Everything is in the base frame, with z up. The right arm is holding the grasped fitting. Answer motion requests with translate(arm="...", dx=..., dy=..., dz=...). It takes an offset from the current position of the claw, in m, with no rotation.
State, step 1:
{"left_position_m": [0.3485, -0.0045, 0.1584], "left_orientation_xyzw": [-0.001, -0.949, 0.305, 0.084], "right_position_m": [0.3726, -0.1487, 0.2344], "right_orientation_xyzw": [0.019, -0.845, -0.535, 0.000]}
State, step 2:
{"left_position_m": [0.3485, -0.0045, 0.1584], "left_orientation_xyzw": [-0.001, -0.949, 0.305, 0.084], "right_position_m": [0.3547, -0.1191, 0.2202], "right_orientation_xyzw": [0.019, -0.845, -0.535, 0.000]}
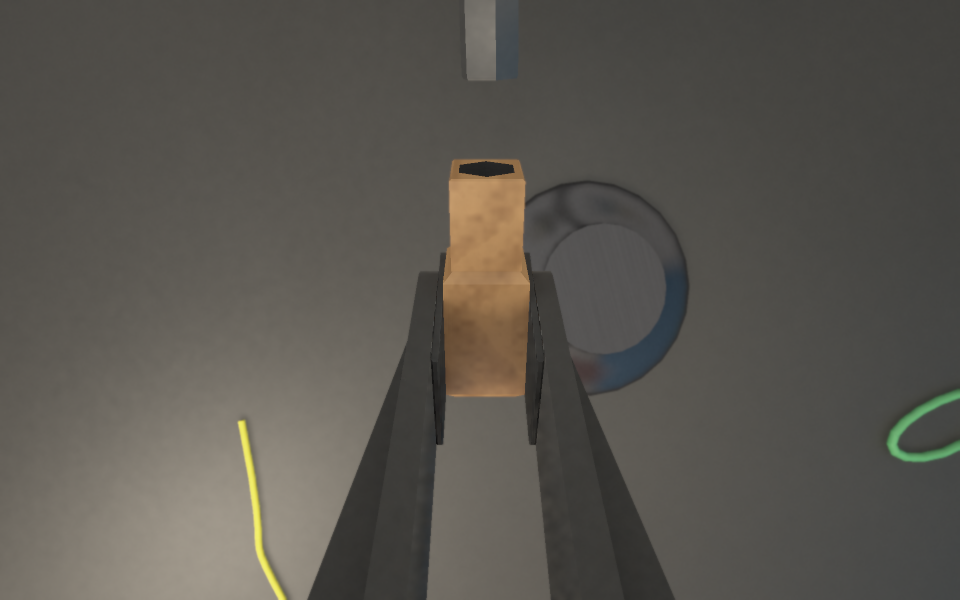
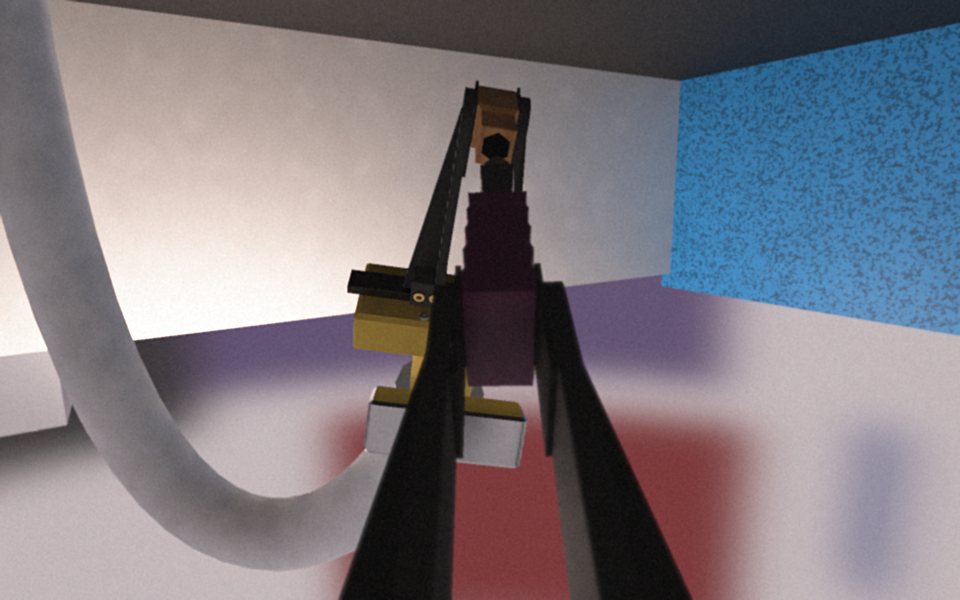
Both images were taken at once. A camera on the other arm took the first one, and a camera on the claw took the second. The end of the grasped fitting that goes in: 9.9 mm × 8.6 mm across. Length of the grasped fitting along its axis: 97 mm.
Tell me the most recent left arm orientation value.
[-0.001, -0.949, 0.305, 0.084]

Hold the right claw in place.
translate(arm="right", dx=0.0000, dy=0.0000, dz=0.0000)
